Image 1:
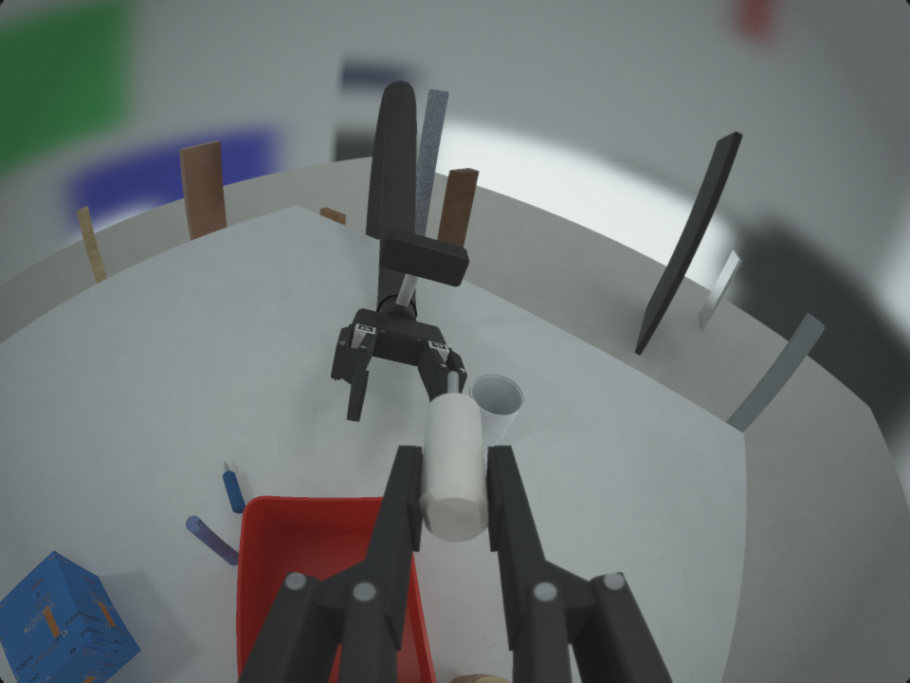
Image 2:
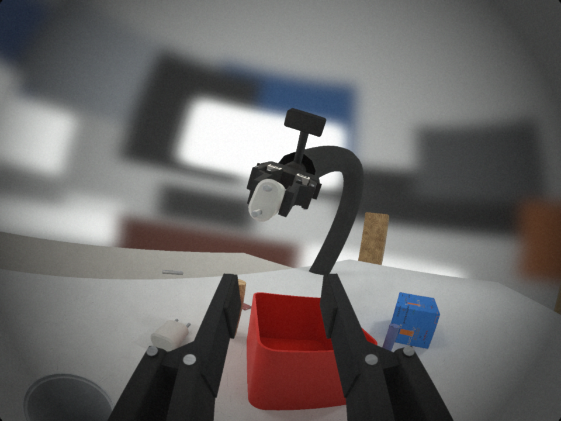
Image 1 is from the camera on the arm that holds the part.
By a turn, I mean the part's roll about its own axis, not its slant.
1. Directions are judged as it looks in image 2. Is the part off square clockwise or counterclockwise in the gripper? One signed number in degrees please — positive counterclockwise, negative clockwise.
-5

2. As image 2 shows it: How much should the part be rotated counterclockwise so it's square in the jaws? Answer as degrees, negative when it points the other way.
5
